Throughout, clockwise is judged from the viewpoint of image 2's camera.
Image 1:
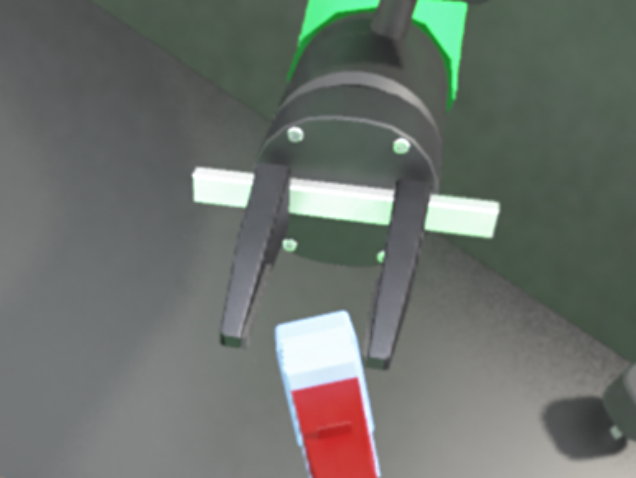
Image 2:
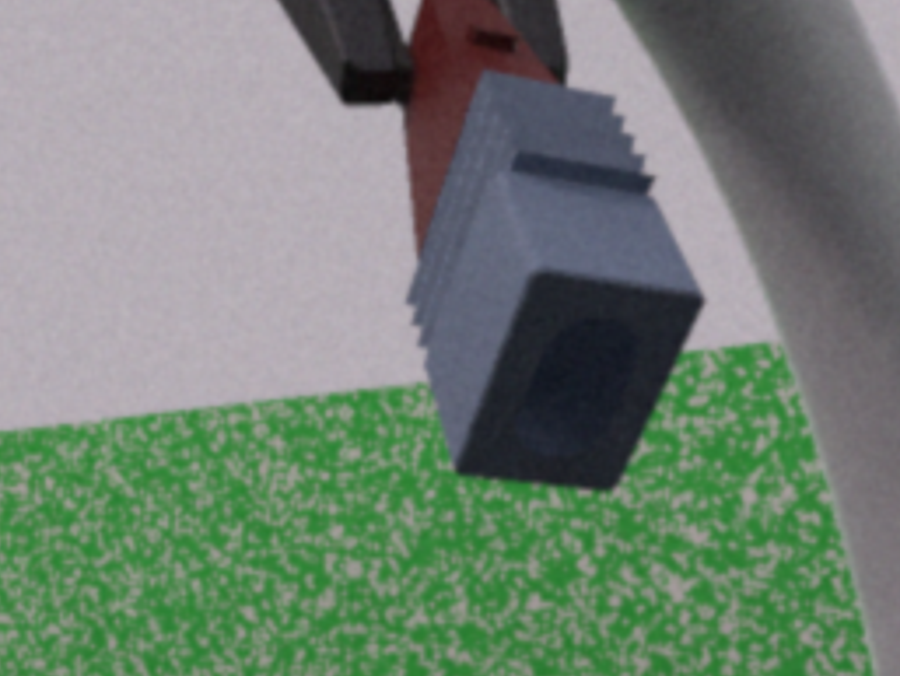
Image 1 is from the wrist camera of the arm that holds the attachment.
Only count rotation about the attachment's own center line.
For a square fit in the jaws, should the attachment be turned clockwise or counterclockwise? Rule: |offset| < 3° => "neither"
counterclockwise
